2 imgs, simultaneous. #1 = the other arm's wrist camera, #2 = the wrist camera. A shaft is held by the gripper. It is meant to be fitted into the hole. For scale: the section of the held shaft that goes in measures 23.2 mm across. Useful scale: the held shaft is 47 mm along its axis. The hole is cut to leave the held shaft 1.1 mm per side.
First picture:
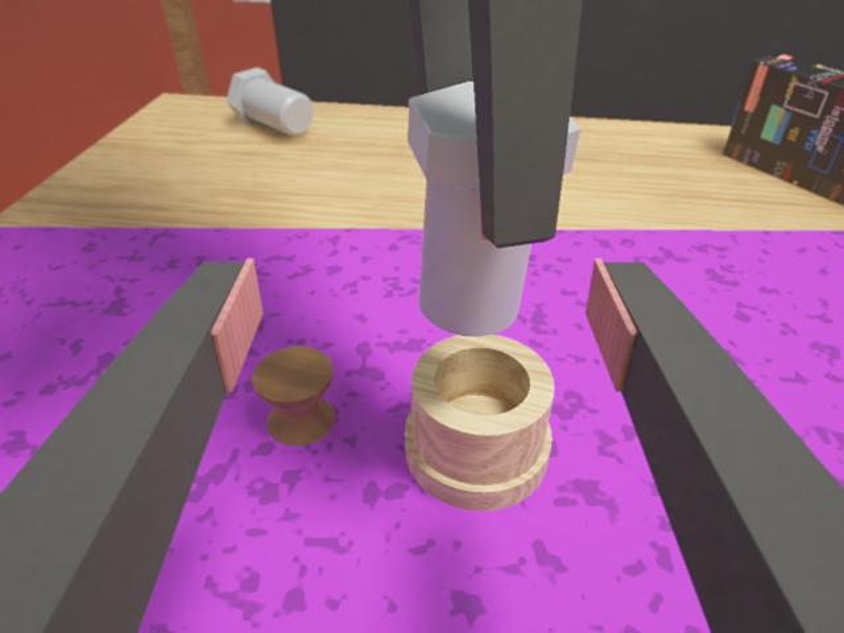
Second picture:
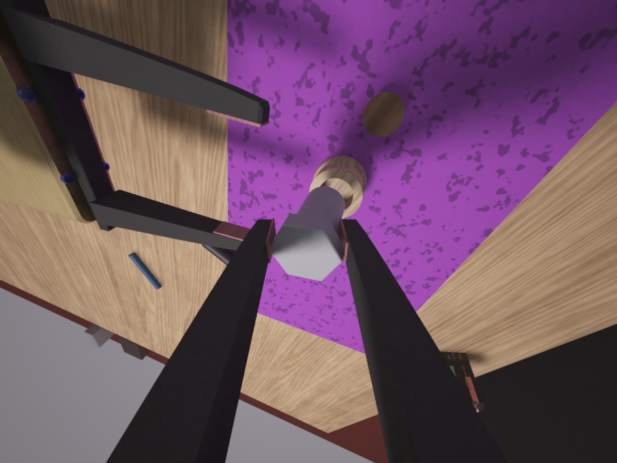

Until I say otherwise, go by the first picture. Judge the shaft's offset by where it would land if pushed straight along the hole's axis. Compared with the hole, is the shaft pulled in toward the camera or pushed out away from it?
Pulled in

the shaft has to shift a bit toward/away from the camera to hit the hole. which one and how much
away, 4.1 mm

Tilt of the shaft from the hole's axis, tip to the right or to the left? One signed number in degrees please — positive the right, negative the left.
-3
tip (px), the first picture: (467, 309)
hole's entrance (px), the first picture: (482, 379)
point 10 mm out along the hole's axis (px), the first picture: (484, 351)
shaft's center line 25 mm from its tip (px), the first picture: (479, 216)
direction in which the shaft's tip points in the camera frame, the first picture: [-0.06, 0.77, 0.63]
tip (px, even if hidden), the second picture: (325, 203)
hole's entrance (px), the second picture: (335, 195)
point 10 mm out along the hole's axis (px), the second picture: (332, 201)
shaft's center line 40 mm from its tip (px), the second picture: (307, 244)
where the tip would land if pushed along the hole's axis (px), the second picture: (332, 187)
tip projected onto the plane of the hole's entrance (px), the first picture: (462, 389)
